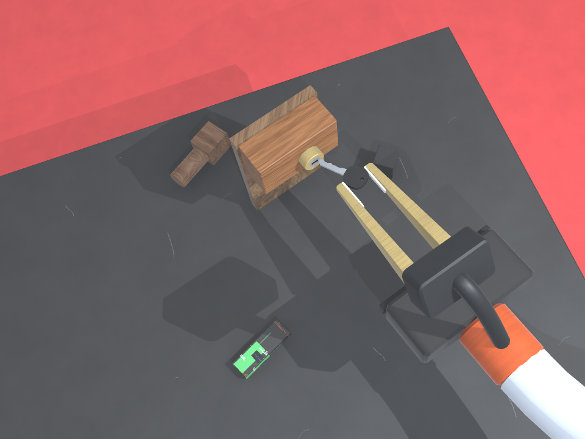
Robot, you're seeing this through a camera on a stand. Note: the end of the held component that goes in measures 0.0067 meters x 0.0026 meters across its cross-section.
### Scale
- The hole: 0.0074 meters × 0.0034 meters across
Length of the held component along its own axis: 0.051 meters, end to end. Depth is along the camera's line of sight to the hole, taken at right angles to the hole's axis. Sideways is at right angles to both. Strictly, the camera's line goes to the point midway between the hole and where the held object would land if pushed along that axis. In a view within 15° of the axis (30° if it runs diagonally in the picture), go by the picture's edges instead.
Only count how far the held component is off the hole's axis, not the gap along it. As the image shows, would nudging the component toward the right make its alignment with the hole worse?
Yes

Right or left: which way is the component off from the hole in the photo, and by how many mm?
Right, 3.9 mm

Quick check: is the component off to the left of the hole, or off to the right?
It's off to the right.

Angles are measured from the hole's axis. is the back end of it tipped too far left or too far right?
right

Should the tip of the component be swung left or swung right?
It should be swung right.
